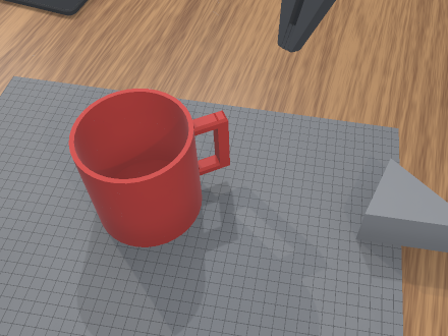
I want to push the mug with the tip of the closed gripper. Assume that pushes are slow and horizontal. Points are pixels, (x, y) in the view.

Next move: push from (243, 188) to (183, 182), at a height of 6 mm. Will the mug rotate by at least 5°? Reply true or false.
true
